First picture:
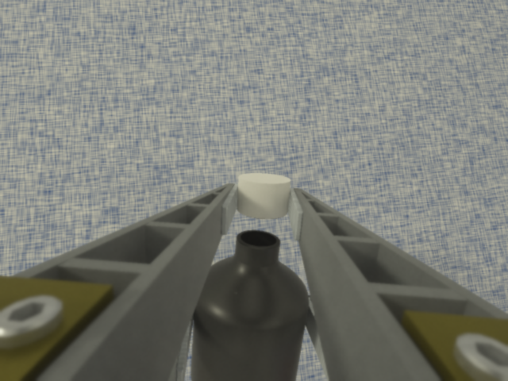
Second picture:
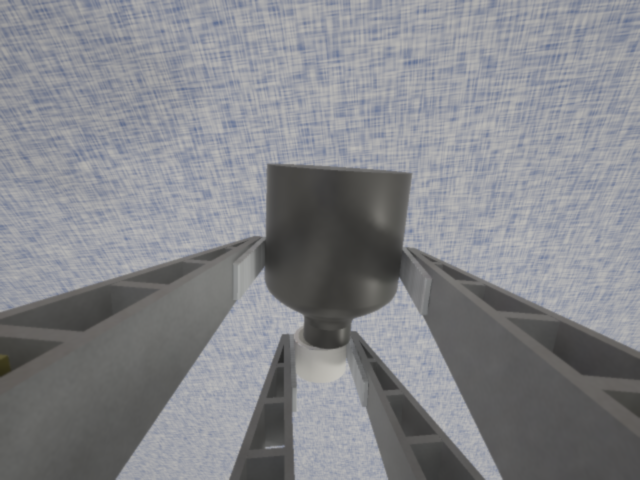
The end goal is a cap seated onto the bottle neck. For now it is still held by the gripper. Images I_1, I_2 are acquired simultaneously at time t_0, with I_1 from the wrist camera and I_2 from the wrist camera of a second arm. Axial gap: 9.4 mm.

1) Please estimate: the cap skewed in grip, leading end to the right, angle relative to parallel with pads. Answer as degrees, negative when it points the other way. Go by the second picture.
0

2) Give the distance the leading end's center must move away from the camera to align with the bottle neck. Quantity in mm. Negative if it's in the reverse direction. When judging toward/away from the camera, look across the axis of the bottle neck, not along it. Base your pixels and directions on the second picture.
-16.4

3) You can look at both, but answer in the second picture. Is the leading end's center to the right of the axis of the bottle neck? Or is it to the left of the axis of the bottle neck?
Left

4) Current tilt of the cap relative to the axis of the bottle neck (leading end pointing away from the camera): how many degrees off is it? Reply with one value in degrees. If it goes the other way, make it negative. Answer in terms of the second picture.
1
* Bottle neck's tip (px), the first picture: (258, 238)
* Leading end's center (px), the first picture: (262, 210)
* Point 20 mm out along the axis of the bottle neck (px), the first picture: (262, 199)
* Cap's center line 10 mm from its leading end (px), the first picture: (263, 193)
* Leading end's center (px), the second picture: (320, 335)
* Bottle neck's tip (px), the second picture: (326, 336)
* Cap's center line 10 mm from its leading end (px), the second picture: (320, 351)
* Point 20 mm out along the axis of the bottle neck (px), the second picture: (323, 373)
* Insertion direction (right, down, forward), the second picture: [0.06, -0.97, -0.24]
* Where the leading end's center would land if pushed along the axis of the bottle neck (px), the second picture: (321, 318)
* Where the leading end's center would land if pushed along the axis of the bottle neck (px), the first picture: (260, 226)
